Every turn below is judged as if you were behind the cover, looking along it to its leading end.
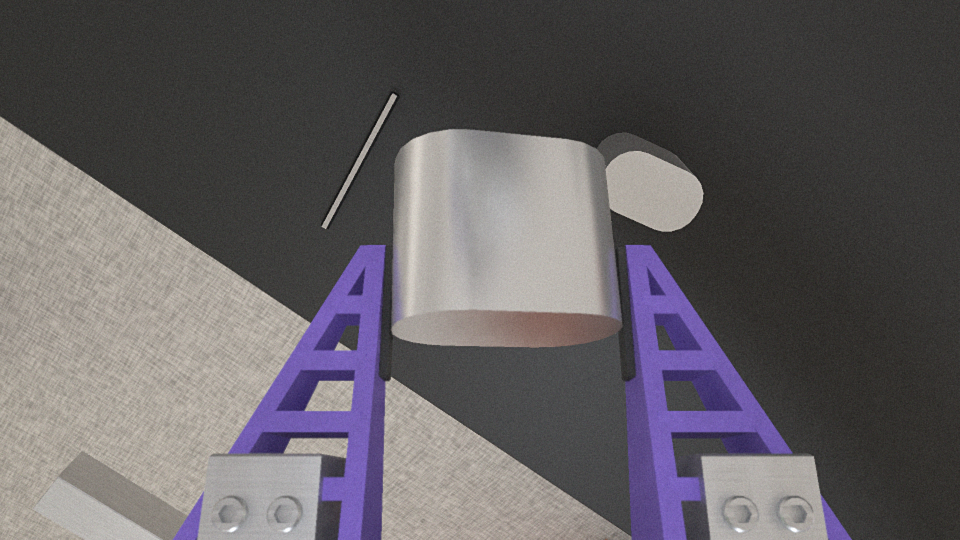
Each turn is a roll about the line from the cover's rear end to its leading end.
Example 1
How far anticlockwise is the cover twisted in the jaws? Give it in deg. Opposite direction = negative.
-13
